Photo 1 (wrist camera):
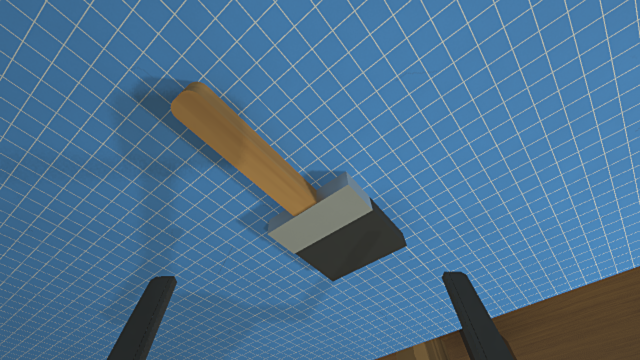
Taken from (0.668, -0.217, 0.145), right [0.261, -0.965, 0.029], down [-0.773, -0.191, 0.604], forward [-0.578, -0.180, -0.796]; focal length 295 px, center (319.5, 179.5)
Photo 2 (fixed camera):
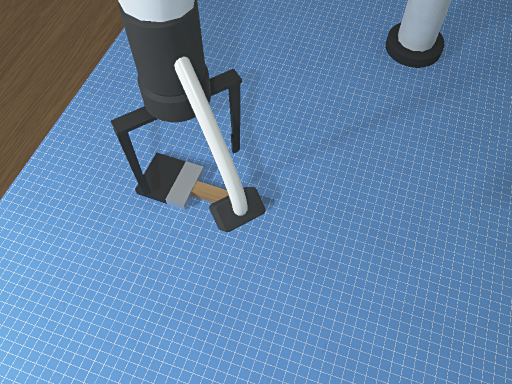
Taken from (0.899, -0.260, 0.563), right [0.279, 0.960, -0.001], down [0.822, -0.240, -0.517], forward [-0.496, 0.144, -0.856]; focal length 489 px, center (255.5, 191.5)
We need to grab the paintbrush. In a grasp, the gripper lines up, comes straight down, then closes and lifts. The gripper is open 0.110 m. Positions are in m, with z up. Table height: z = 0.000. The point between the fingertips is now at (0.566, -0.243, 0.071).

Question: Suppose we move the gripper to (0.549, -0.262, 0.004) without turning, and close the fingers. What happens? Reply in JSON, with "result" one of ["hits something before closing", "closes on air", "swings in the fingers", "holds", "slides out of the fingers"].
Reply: {"result": "holds"}

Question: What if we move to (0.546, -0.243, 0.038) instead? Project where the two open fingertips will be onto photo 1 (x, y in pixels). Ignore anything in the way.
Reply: (199, 244) and (402, 241)

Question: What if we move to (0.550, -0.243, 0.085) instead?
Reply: (165, 329) and (434, 323)

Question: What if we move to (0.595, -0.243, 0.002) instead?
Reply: (221, 134) and (423, 134)

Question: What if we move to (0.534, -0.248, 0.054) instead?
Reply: (199, 285) and (408, 281)

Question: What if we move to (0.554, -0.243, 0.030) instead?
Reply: (204, 224) and (404, 222)

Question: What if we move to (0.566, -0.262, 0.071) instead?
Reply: (224, 284) and (482, 280)
